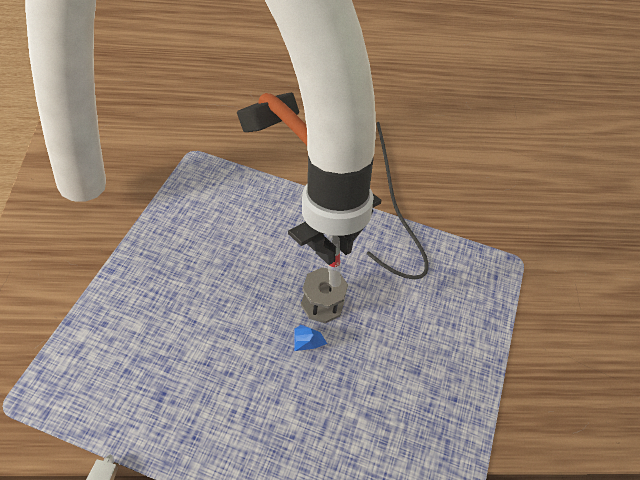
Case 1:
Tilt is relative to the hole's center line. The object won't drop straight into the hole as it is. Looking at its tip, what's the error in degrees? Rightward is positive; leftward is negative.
+7°
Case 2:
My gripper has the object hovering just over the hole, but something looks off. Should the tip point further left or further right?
Further left.
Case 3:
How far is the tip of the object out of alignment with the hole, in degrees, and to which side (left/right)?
7 degrees, right
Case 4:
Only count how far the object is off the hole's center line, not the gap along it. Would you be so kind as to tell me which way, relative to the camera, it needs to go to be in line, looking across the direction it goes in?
Away from the camera
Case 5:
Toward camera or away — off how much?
9 mm toward the camera.
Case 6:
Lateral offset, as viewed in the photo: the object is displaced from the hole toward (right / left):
Right
